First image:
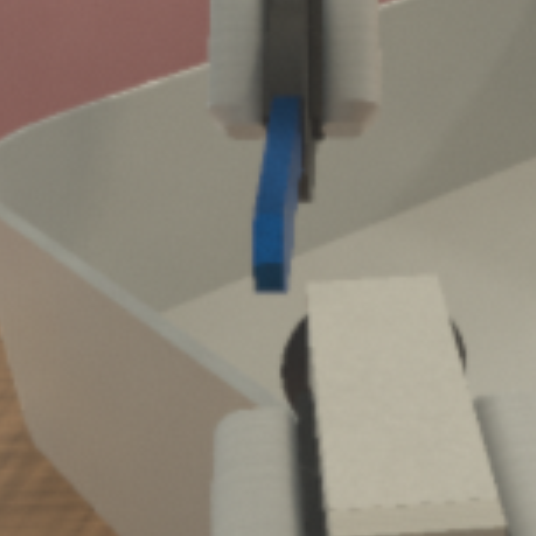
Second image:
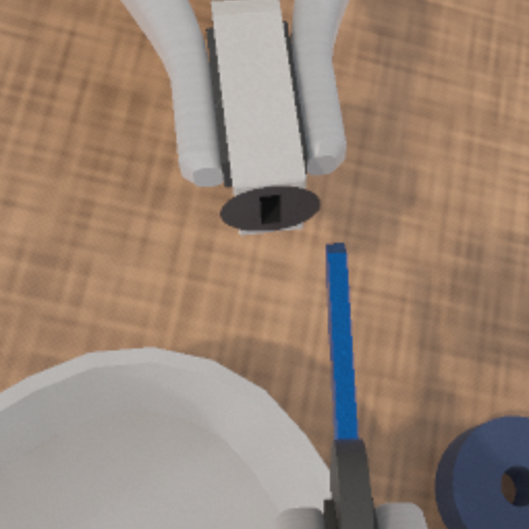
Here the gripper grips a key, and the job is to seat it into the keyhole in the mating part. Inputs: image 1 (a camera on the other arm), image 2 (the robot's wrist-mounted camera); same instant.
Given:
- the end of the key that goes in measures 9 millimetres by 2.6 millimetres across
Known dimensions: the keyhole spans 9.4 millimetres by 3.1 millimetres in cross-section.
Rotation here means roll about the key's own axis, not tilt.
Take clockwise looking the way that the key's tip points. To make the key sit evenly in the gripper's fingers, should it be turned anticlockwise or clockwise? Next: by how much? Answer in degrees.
0°
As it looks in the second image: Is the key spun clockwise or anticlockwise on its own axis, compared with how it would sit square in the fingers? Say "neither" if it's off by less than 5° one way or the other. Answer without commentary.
neither
